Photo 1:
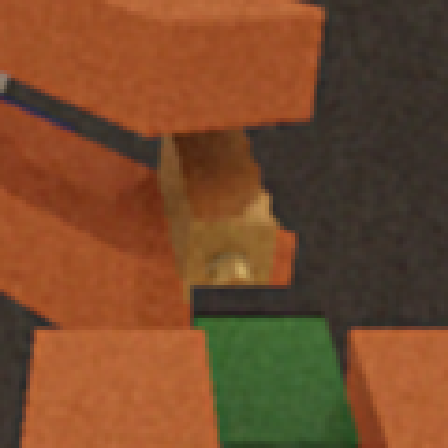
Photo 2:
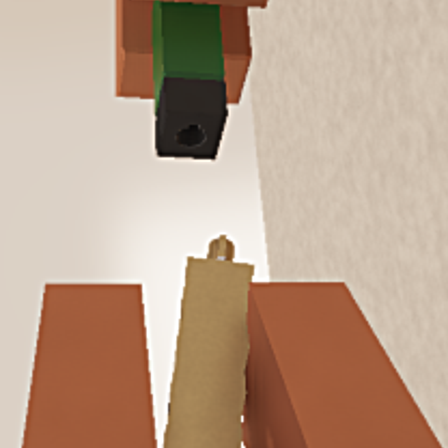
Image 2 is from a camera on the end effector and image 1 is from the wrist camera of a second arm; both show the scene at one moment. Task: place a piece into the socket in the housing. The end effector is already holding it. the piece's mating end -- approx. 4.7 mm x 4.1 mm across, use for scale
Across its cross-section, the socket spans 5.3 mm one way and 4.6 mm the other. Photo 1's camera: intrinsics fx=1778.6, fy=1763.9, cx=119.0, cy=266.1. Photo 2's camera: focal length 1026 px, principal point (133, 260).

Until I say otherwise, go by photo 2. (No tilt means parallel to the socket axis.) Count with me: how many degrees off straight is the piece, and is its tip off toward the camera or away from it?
5.8 degrees, away from the camera.
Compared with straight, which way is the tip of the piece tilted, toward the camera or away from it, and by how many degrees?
Away from the camera, 5.8°
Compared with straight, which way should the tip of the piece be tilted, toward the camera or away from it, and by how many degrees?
Toward the camera, 5.8°
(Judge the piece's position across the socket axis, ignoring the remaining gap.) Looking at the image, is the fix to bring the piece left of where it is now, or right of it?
The fix is to bring it left.
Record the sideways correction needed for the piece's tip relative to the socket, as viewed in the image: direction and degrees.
Left, 7.7°
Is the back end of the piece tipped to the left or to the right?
left
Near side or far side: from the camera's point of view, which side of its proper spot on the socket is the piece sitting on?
Far side
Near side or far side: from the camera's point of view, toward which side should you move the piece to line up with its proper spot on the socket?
Near side
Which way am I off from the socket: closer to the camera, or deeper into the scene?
Deeper into the scene.
